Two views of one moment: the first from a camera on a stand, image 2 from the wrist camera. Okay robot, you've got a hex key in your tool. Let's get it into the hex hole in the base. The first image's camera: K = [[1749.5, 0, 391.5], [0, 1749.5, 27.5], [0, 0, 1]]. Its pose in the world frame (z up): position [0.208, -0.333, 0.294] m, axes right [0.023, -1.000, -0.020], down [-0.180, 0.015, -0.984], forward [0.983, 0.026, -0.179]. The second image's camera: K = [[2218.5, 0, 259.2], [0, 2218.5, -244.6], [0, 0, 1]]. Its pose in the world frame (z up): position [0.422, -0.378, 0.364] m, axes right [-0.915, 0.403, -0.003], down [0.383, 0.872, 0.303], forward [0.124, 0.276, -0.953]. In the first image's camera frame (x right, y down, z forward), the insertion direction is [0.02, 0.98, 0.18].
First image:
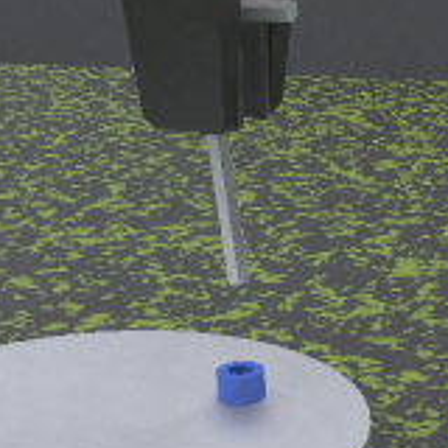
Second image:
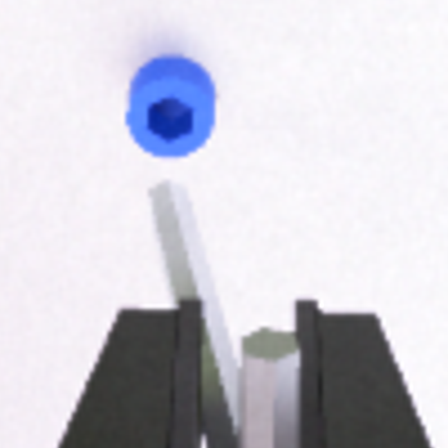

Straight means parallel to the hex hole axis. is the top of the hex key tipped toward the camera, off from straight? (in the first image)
yes
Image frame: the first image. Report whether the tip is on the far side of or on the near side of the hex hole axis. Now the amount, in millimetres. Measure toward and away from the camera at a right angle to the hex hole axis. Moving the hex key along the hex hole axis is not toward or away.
0.6 mm to the near side
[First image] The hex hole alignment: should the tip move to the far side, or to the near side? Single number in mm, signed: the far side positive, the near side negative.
0.6
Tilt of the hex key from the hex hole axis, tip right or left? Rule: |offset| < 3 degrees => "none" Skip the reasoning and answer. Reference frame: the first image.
Right
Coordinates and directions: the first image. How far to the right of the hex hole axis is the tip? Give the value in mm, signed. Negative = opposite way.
0.4
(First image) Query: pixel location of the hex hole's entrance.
x=240, y=369
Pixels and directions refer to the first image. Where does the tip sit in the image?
x=239, y=280
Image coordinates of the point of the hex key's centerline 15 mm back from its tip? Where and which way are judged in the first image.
x=226, y=190
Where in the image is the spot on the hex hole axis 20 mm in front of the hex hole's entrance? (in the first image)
x=235, y=245
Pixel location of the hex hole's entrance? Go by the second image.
x=170, y=119
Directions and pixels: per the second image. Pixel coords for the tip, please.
x=166, y=197
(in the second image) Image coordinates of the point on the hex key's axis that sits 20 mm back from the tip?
x=204, y=340
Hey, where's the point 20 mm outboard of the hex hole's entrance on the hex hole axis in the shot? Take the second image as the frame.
x=159, y=239
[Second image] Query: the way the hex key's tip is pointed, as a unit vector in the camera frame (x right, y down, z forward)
[-0.17, -0.31, 0.93]
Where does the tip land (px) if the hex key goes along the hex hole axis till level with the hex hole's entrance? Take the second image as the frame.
x=174, y=112
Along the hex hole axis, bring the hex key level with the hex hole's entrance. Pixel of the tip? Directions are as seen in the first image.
x=243, y=371
